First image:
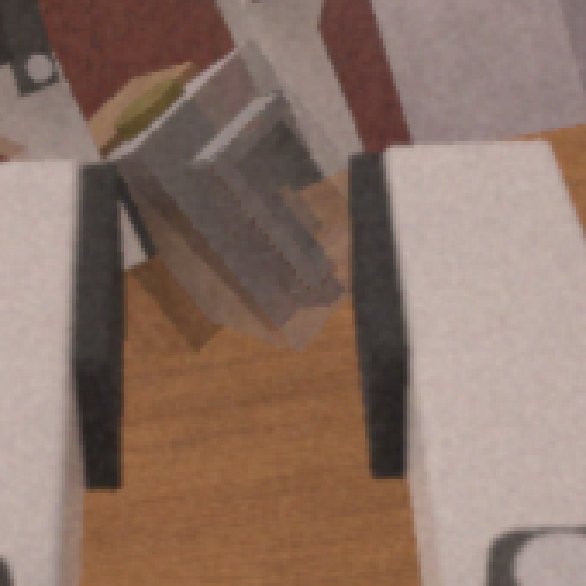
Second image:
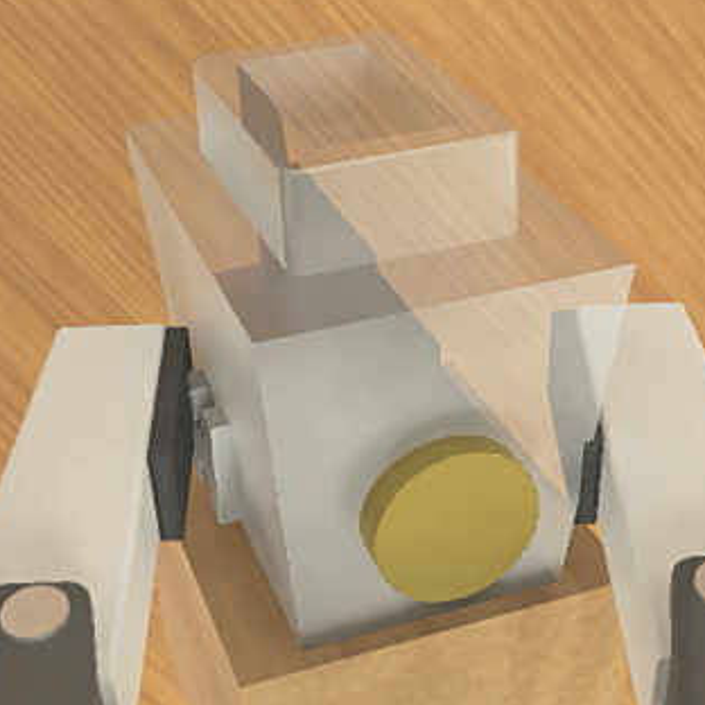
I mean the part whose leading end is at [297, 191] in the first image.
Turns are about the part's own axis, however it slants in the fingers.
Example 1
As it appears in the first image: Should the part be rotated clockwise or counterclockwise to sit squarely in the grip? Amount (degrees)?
Clockwise, 18.9 deg

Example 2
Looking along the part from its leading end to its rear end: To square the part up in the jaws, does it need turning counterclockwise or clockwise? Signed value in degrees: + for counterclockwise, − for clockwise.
-18.9
